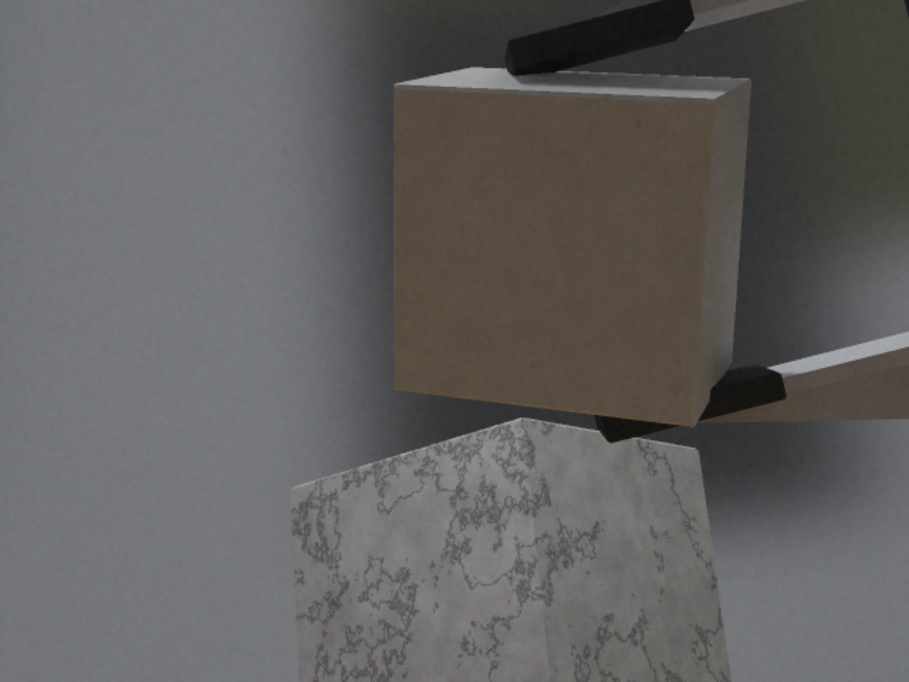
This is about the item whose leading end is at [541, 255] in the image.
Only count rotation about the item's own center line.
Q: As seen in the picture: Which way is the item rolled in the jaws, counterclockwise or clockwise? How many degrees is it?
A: Clockwise, 19°
